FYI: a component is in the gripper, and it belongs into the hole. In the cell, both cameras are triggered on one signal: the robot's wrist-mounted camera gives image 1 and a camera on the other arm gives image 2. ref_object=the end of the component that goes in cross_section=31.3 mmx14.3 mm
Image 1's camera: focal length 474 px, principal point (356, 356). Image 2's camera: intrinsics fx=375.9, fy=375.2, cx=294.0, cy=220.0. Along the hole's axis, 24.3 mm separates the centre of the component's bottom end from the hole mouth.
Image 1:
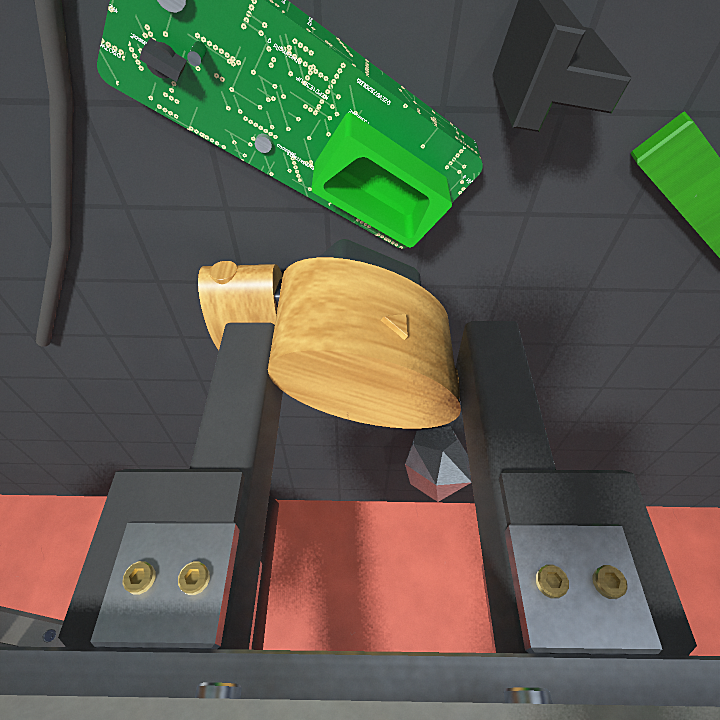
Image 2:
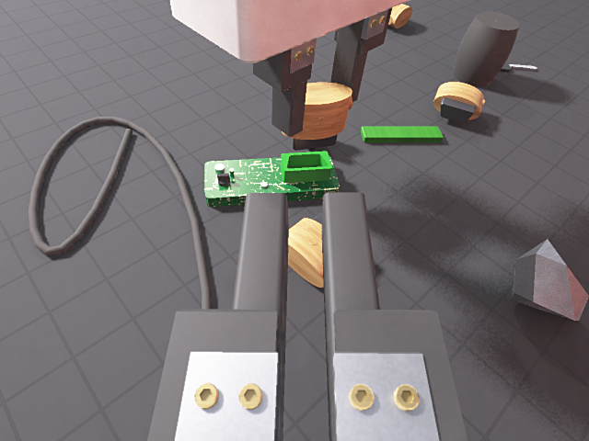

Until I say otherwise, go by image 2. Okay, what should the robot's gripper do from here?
Roll the component 6.4 degrees clockwise, as seen from its rear end. Shift the component 2 mm left and 7 mm away from the camera. Then guide it straight in.
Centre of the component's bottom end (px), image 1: (369, 271)
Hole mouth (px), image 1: (382, 197)
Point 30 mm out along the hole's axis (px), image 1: (384, 268)
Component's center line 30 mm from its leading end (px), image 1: (369, 362)
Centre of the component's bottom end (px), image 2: (311, 141)
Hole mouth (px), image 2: (306, 160)
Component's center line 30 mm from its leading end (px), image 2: (316, 104)
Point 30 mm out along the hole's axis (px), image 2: (310, 128)
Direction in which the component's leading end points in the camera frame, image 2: [-0.06, 0.63, 0.78]
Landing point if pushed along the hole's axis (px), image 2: (308, 167)
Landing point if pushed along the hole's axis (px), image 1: (369, 216)
